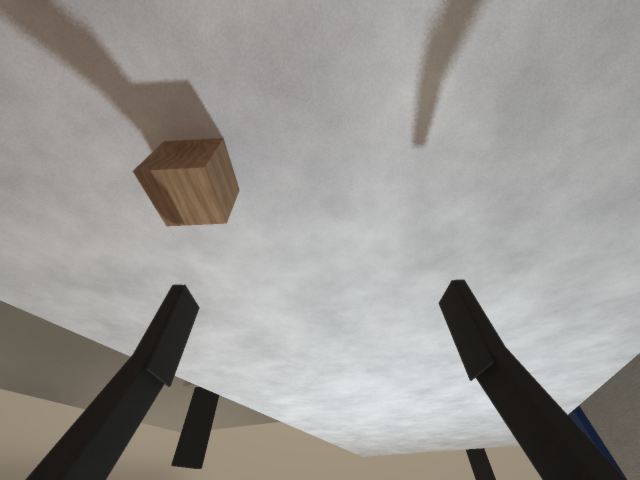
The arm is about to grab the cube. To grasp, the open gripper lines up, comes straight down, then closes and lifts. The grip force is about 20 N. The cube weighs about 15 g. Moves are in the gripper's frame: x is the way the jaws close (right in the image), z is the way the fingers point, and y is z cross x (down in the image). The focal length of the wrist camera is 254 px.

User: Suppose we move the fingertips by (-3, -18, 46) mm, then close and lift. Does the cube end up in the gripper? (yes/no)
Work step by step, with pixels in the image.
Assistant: Open fingertips: (205, 199) and (417, 195)
Their height above the table: 14 mm
Way in: a finger hits the cube at (198, 224).
Answer: no

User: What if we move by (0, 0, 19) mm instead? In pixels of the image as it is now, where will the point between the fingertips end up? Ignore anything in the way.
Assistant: (318, 261)

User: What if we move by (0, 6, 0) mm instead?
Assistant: (319, 302)

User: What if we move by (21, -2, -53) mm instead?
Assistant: (399, 451)

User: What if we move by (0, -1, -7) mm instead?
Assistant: (319, 306)

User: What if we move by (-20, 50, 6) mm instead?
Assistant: (285, 335)

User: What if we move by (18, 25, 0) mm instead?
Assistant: (354, 322)

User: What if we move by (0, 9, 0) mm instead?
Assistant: (319, 306)
